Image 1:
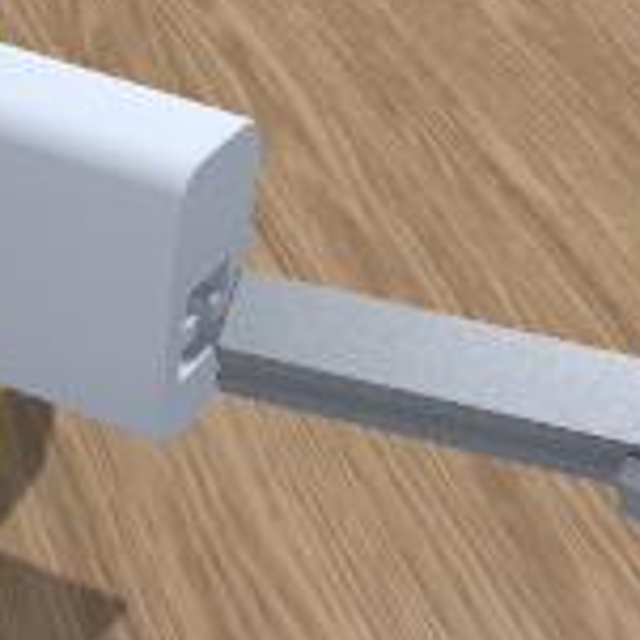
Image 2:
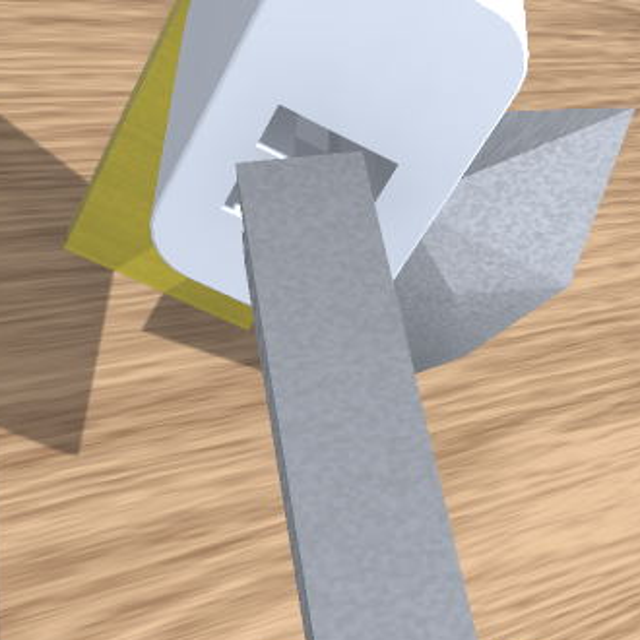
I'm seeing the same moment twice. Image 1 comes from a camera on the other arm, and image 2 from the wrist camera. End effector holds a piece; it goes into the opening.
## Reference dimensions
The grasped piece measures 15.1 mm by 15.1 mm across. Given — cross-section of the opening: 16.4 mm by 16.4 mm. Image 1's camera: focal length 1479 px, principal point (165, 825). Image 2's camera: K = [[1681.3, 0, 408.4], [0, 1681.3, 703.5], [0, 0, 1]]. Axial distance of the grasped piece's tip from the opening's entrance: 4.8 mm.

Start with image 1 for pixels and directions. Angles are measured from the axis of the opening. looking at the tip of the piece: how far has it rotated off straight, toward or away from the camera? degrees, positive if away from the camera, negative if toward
-9°
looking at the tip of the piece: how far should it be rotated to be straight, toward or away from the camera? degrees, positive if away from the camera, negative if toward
+9°
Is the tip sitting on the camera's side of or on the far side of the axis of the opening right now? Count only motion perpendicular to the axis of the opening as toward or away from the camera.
Camera's side
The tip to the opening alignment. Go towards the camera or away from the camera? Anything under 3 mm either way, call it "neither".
neither
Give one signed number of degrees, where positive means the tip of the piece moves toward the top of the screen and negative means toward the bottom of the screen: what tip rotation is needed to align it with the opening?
6
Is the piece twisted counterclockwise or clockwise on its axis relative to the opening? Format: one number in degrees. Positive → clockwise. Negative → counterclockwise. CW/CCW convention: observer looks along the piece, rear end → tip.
-29
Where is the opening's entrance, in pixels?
(204, 319)
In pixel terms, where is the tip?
(227, 330)
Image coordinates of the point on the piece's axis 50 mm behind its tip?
(510, 396)
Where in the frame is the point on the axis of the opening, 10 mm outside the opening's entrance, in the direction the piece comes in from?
(256, 337)
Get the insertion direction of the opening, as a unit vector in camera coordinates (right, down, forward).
[-0.88, -0.39, 0.25]
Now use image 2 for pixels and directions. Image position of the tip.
(301, 205)
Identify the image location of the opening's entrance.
(309, 186)
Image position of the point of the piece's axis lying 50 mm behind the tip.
(360, 507)
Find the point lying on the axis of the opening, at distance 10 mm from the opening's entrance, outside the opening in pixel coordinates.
(305, 233)
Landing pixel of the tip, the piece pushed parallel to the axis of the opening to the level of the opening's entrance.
(302, 183)
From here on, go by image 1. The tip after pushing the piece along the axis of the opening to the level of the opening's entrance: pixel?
(202, 321)
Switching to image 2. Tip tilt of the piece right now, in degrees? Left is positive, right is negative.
+10°
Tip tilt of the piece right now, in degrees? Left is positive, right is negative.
+10°
